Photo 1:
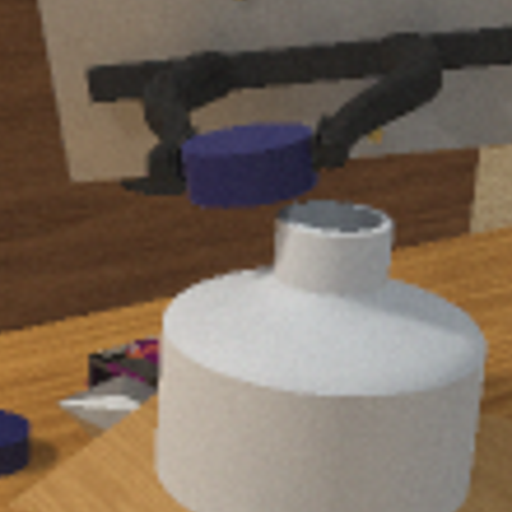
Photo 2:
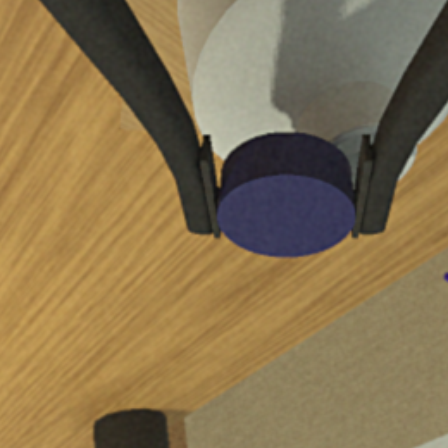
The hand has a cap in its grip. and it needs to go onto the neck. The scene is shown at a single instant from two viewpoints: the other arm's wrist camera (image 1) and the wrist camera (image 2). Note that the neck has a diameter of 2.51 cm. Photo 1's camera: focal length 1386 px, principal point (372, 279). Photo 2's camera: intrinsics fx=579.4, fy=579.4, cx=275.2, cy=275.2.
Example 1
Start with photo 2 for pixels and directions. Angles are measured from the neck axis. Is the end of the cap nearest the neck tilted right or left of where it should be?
right

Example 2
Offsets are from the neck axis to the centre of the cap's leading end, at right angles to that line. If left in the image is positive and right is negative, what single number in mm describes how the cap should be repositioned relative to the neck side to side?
-16.9 mm

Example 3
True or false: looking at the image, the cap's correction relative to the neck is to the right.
True

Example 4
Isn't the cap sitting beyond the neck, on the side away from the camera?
No
